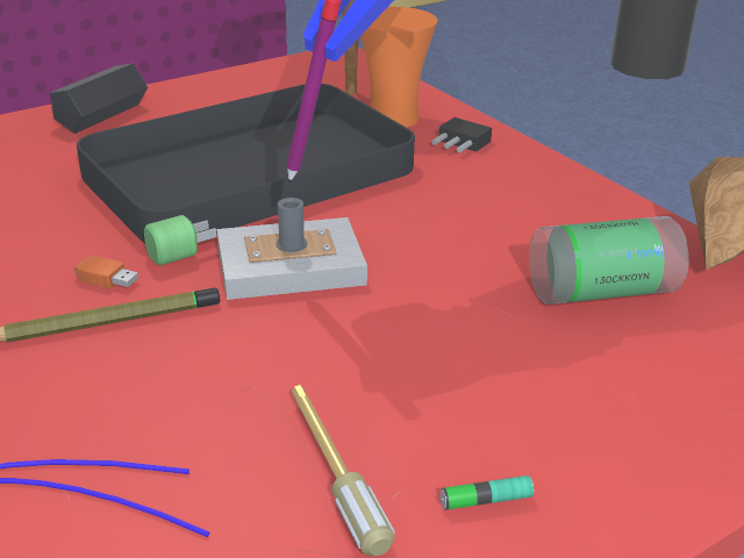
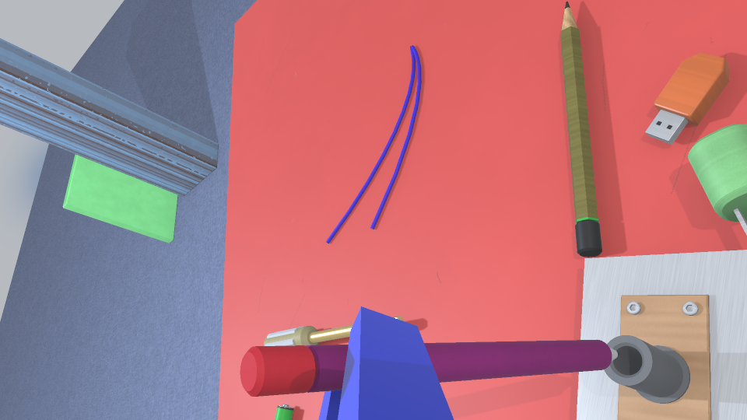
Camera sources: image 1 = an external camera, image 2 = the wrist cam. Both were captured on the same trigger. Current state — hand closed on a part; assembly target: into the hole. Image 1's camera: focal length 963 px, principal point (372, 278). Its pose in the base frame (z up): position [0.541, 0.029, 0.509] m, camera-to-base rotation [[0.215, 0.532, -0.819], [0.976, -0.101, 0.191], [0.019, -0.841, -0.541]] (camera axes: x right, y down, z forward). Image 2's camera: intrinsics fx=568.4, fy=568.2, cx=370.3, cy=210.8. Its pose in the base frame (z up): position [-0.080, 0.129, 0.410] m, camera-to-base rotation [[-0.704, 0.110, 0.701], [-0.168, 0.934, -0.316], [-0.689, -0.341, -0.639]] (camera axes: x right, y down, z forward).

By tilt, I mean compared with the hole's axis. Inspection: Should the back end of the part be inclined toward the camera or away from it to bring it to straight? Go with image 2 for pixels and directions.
The back end should be inclined 3° toward the camera.
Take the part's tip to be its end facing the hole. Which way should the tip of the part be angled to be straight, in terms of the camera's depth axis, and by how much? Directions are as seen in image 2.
Away from the camera, 3°
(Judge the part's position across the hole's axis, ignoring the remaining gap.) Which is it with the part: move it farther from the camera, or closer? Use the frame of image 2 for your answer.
Move it farther from the camera, 3.1 mm.
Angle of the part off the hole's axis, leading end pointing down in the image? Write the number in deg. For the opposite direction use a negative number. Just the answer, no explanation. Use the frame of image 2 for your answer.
-14
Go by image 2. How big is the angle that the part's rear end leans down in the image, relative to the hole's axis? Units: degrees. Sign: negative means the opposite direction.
14
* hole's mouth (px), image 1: (290, 203)
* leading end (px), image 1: (289, 182)
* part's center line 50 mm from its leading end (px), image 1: (306, 114)
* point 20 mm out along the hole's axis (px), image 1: (289, 175)
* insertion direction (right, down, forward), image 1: [-0.02, 0.84, 0.54]
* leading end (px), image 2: (618, 353)
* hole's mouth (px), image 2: (626, 359)
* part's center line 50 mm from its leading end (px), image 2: (515, 358)
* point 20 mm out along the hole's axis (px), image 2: (600, 348)
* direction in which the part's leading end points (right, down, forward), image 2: [0.80, 0.12, 0.59]
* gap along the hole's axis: 13.9 mm
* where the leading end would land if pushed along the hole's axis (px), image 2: (636, 361)
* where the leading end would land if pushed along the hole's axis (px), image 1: (290, 201)
